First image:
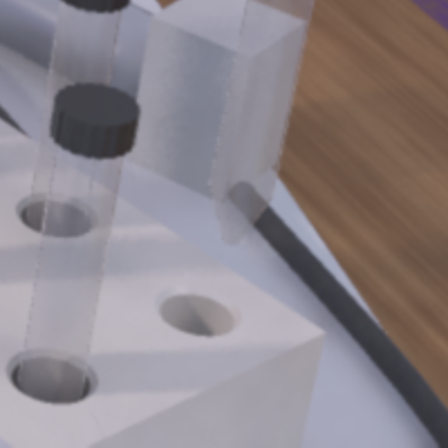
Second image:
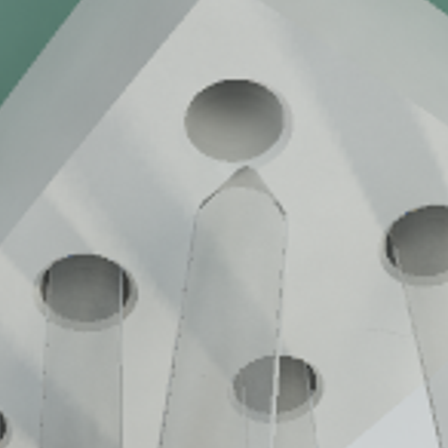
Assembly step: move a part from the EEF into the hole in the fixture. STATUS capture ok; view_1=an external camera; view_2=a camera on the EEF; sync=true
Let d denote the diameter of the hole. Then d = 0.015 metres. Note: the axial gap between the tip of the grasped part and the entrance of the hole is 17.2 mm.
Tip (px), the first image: (230, 242)
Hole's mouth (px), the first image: (197, 310)
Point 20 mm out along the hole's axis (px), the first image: (214, 225)
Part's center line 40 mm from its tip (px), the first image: (269, 51)
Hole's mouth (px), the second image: (235, 126)
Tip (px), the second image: (247, 175)
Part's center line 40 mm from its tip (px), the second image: (223, 383)
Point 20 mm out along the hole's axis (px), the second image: (245, 208)
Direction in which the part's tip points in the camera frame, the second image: [0.15, -0.70, 0.70]
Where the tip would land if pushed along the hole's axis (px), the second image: (238, 106)
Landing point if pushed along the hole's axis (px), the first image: (215, 315)
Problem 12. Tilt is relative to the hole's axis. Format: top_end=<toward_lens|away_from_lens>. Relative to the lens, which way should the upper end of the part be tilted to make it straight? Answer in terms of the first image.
top_end=toward_lens
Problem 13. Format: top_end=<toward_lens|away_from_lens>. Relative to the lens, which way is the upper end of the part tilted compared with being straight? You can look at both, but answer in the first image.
top_end=away_from_lens
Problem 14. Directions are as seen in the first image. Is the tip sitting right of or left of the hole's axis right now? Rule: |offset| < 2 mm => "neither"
Right
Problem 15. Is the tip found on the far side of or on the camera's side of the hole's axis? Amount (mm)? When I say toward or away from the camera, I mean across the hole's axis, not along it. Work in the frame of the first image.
Camera's side, 0.4 mm
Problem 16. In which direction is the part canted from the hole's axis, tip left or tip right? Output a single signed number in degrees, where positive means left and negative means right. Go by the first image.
0
